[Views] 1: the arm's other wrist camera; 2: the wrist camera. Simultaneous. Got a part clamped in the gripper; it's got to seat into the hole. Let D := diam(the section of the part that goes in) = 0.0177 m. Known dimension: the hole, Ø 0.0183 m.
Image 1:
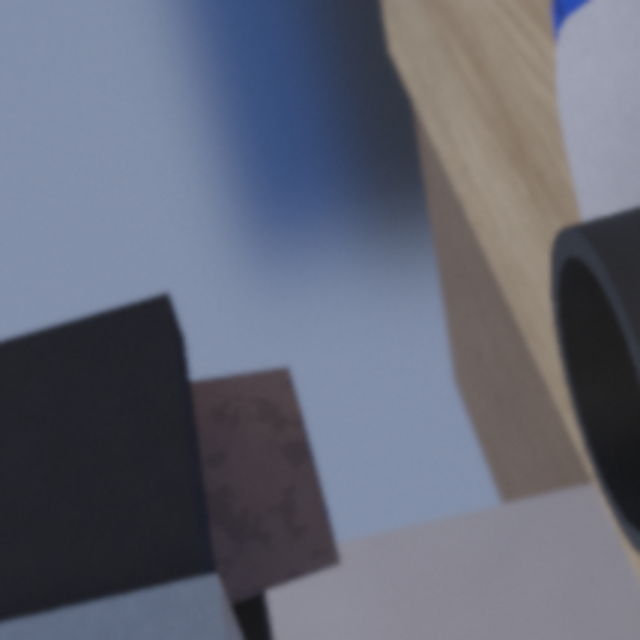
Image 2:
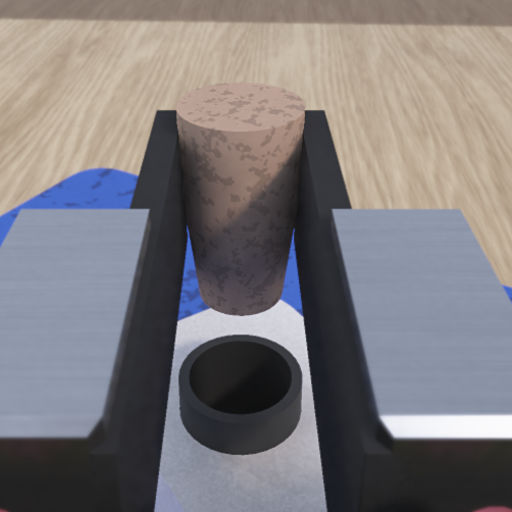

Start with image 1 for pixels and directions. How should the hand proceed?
It's lined up and straight, so slide it straight in.
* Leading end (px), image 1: x=314, y=464
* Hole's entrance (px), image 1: x=604, y=395
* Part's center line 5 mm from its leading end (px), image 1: x=241, y=483
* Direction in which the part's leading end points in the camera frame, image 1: [0.94, -0.25, -0.22]
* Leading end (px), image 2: x=241, y=289
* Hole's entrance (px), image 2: x=240, y=375
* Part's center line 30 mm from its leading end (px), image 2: x=240, y=123
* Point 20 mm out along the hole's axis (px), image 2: x=240, y=283
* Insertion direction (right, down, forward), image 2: [0.00, 0.90, 0.45]
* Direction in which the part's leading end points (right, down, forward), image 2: [0.00, 0.89, 0.45]
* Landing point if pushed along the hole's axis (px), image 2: x=241, y=374
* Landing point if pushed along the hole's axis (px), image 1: x=603, y=392
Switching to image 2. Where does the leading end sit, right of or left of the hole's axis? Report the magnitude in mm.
Right, 0.1 mm
